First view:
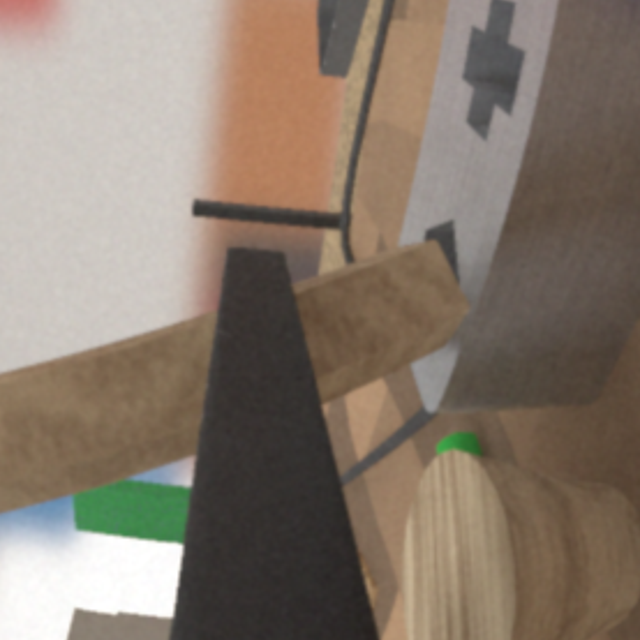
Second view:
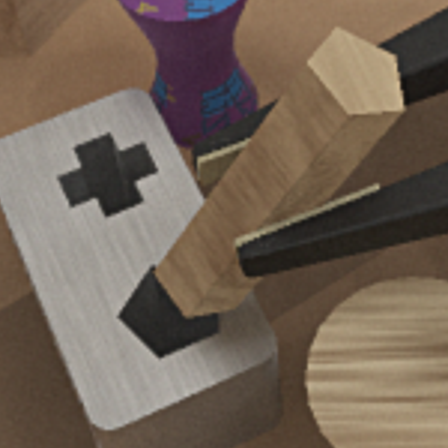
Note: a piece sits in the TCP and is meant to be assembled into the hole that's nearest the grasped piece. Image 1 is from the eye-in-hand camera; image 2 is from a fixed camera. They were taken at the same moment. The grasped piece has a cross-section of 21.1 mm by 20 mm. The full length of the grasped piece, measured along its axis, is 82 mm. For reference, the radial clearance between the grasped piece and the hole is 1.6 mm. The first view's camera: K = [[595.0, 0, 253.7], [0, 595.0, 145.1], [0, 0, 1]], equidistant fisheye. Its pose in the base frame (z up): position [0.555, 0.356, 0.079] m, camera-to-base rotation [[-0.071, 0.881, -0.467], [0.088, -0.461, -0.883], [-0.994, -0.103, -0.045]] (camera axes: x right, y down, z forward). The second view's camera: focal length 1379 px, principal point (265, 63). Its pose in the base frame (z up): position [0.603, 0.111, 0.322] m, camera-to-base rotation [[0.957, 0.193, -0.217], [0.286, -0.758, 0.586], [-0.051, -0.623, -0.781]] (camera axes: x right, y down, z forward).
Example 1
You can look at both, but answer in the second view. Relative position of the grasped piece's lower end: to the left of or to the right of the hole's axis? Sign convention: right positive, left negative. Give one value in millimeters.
7.1
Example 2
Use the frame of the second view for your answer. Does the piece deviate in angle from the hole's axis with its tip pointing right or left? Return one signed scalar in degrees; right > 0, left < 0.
-26.8
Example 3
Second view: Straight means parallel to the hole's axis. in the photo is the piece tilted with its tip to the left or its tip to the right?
left
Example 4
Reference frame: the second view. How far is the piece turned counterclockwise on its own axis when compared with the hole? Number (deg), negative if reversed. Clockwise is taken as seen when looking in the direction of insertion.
-2.4
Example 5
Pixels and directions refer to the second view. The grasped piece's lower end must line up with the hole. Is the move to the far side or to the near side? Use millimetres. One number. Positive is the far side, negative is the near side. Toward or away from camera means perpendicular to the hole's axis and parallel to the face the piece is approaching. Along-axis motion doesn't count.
-3.8
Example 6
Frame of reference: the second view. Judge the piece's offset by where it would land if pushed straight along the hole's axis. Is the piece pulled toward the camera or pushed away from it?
pushed
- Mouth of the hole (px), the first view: (436, 278)
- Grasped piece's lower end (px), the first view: (428, 290)
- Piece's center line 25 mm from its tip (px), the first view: (308, 341)
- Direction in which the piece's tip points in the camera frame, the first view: [0.90, -0.22, 0.38]
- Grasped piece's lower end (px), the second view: (197, 278)
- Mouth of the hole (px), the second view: (172, 308)
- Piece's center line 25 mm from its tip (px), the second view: (240, 224)
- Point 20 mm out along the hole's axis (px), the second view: (162, 264)
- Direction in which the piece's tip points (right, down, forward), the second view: [-0.41, 0.59, 0.70]
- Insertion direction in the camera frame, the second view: [0.05, 0.62, 0.78]
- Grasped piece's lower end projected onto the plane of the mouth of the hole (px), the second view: (199, 288)
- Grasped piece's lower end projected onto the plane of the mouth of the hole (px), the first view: (450, 291)
